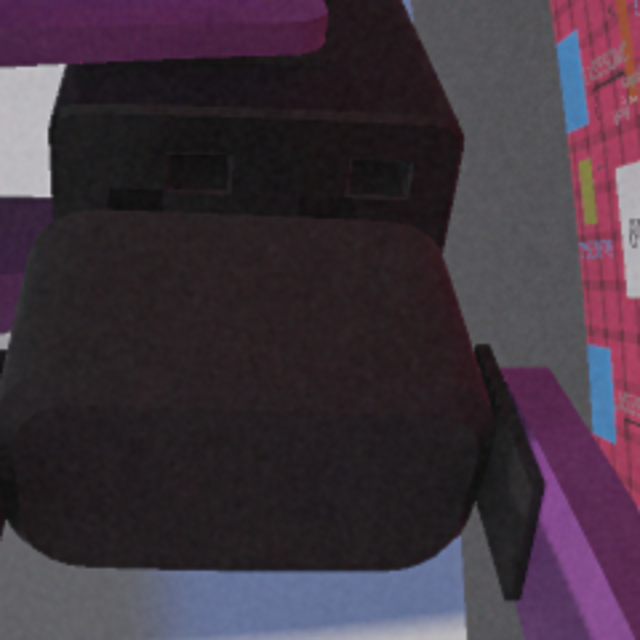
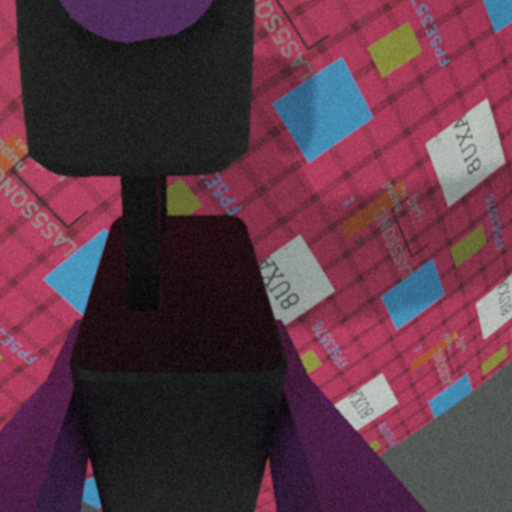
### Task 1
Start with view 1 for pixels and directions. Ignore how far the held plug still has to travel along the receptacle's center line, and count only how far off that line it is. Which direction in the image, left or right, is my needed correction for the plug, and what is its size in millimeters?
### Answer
Right, 7.3 mm
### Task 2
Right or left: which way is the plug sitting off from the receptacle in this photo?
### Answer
left
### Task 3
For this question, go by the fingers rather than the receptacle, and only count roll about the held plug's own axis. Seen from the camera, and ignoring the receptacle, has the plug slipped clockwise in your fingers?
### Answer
Yes
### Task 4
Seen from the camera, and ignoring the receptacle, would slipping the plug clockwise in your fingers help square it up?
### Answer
No
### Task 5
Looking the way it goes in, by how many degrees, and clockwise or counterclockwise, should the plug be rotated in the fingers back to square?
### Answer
It should be rotated 4° counterclockwise back to square.
